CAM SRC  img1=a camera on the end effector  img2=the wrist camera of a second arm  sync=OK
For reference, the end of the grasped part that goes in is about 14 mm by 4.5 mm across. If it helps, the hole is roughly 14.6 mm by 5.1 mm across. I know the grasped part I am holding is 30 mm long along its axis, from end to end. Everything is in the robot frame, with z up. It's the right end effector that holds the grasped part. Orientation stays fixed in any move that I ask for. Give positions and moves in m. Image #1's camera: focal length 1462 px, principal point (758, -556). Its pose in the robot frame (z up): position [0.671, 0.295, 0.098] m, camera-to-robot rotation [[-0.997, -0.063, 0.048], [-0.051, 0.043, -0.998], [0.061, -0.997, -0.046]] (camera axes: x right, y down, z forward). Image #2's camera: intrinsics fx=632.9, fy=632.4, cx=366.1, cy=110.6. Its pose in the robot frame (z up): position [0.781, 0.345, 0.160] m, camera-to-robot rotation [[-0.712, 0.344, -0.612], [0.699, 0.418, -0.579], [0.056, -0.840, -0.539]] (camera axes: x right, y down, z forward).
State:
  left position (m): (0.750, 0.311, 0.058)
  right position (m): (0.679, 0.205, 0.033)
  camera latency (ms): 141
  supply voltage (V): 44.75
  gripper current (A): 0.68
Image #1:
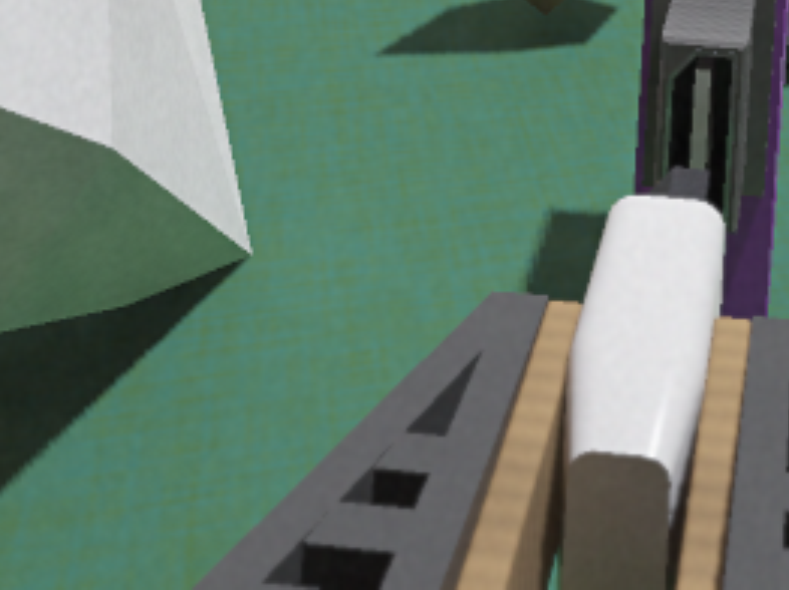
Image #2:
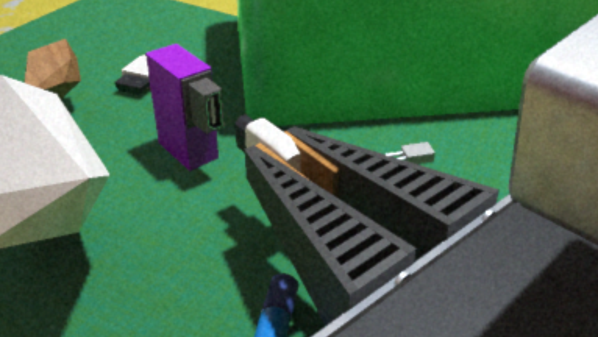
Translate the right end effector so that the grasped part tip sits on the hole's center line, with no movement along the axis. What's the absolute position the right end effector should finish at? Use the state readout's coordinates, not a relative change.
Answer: (0.679, 0.205, 0.033)
